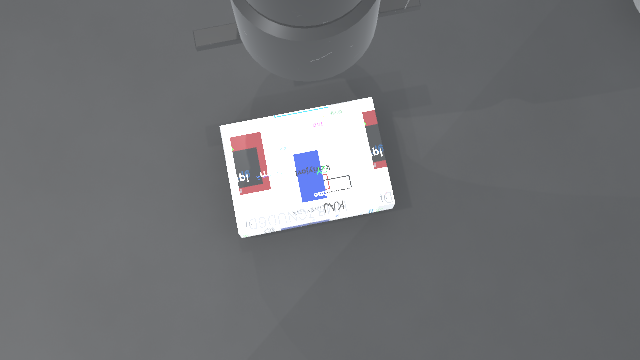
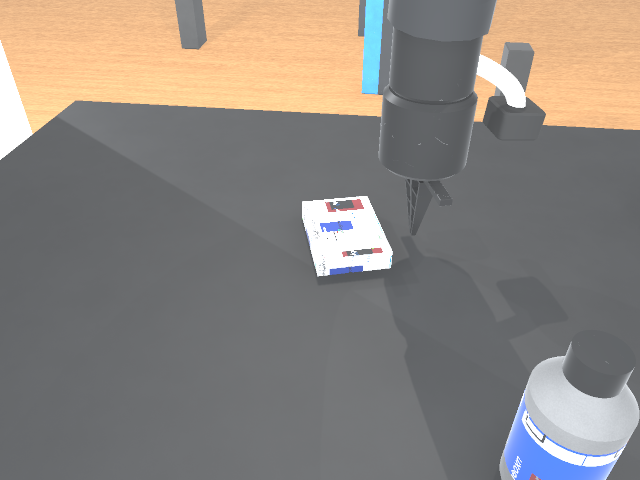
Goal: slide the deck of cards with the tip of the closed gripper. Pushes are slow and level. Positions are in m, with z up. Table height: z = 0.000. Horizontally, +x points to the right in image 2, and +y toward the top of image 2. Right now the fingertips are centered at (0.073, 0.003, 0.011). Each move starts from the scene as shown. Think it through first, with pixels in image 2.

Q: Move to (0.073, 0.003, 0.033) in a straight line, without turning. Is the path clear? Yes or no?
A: Path of the gripper's tip: (412, 233) to (414, 213)
Height above the table: 0.011 m to 0.033 m
Nothing is in the way.
Answer: Yes

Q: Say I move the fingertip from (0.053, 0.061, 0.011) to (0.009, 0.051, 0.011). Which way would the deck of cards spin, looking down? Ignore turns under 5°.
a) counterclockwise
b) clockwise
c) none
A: Center of mass: (344, 233)
Path: (384, 199) to (340, 204)
Looking along the push, its line passes 0.045 m right of the center of mass.
Pushing on the right turns it counterclockwise.
Answer: a
